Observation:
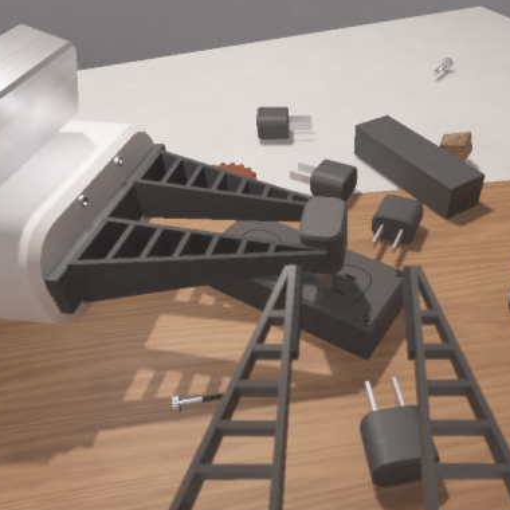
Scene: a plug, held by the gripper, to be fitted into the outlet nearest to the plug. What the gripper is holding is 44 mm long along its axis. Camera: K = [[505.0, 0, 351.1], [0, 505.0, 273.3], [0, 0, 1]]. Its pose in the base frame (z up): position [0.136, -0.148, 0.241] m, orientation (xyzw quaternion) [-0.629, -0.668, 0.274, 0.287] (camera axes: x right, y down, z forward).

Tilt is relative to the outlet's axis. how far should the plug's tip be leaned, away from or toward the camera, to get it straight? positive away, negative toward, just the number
-8°
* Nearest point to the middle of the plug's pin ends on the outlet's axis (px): [344, 281]
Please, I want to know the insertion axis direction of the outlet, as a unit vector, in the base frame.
[0.00, 0.00, -1.00]
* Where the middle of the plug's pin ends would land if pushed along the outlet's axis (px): [327, 280]
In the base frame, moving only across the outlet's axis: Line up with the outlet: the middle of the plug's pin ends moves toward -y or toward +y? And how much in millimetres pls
9.2 mm +y
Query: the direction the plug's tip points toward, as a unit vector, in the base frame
[-0.13, 0.03, -0.99]
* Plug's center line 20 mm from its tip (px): [325, 251]
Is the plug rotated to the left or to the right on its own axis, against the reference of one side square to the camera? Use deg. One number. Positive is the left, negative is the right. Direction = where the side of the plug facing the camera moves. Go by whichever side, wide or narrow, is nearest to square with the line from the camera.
11
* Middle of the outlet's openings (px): [344, 284]
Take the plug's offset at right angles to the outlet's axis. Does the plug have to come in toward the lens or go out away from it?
in
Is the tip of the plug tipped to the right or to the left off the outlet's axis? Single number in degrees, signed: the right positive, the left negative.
2
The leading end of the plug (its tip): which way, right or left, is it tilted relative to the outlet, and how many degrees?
Right, 2°
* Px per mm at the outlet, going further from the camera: 1.4
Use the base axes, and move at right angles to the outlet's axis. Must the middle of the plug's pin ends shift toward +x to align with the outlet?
Yes
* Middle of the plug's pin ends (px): [327, 277]
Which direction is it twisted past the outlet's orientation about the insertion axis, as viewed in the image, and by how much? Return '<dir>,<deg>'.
counterclockwise,23
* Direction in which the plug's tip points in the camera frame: [0.00, 0.63, 0.78]
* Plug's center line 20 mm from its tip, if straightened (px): [327, 248]
